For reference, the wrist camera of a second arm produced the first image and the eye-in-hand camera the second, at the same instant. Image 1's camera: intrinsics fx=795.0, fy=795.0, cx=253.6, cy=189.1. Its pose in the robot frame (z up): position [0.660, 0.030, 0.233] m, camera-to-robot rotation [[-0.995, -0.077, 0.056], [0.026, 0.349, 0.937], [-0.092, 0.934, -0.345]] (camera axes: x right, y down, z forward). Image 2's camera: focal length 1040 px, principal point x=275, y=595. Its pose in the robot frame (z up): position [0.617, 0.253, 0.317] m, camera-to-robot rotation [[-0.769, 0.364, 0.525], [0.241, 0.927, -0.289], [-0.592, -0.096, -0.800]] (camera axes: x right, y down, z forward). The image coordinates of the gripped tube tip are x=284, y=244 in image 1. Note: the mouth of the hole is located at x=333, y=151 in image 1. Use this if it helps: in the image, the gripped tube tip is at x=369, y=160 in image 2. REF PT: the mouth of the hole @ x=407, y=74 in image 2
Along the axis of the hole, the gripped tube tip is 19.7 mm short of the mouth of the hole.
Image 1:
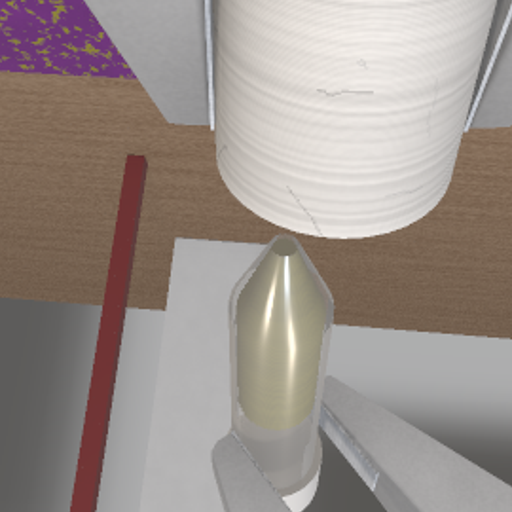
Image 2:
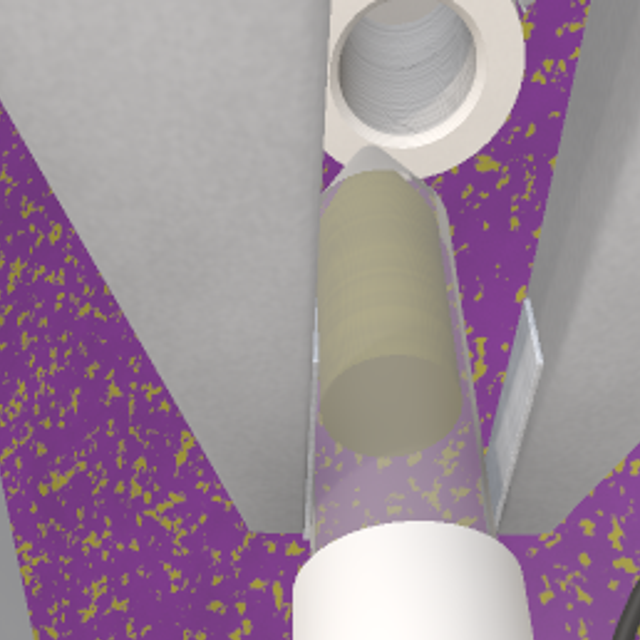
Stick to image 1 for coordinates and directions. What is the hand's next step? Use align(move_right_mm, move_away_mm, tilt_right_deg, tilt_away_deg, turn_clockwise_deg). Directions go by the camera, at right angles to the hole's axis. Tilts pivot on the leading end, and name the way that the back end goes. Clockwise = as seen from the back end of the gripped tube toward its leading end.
align(6.2, 1.7, 0, -3, 0)
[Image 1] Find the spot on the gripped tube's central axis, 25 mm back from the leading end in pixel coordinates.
x=279, y=328
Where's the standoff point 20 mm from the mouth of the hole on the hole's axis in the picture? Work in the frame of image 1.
x=322, y=242
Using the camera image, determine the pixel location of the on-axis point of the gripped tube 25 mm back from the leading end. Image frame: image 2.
x=379, y=272
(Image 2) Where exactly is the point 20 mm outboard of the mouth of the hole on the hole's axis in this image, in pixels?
x=413, y=144
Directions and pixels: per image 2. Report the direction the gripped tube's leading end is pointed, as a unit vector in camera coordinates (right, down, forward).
[0.00, -0.82, 0.58]
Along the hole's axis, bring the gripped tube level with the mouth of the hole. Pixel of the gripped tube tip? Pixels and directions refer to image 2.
x=367, y=91
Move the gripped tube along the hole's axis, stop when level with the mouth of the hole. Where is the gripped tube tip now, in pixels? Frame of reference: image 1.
x=290, y=155
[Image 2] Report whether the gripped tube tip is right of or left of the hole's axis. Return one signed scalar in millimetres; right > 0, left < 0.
-6.2
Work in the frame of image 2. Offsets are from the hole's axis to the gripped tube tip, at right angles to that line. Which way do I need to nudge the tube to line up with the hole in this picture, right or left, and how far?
Right, 6.2 mm
